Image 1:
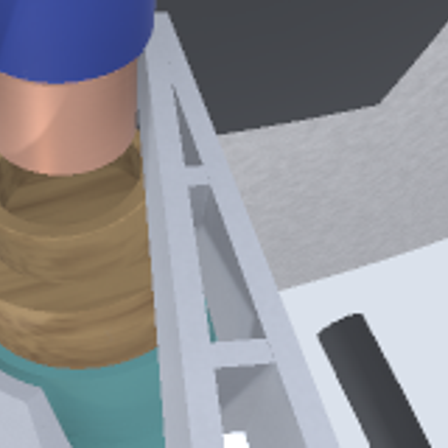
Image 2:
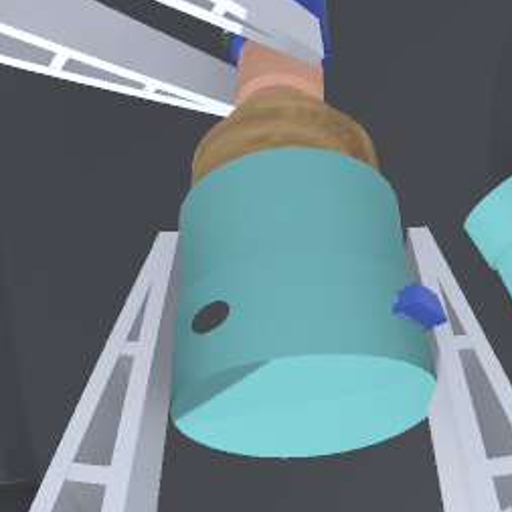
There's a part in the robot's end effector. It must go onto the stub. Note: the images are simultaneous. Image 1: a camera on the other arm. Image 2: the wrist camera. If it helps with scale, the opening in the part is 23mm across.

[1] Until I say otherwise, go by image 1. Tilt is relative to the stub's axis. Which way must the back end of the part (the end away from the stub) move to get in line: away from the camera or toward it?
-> Away from the camera
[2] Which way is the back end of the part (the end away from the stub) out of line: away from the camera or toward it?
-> Toward it
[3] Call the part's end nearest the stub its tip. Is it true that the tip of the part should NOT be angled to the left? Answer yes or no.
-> yes
